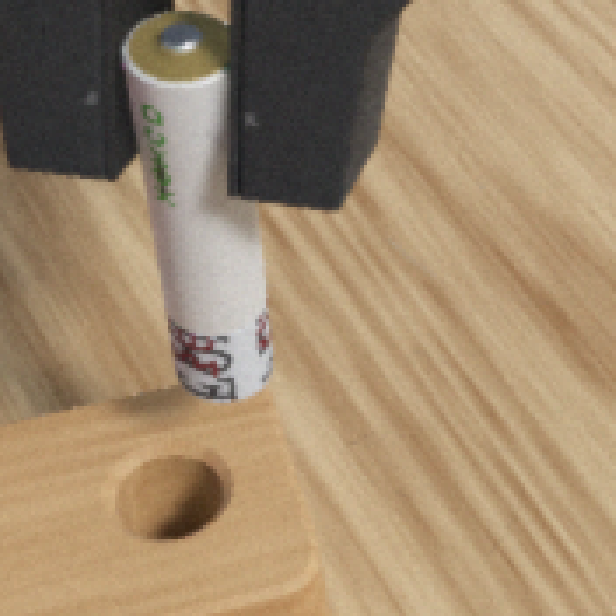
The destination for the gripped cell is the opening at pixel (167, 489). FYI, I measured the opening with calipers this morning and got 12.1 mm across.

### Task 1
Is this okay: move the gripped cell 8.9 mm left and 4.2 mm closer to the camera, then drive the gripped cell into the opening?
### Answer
Not yet. Tilt the gripped cell's upper end 2 deg left and 2 deg farther from the camera, pivoting on its bottom. Then make that move, and guide it straight in.
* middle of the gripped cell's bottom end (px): [225, 367]
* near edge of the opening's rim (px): [176, 531]
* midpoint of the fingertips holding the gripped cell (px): [200, 153]
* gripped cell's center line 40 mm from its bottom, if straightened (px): [166, 71]
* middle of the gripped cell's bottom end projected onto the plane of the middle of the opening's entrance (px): [240, 445]
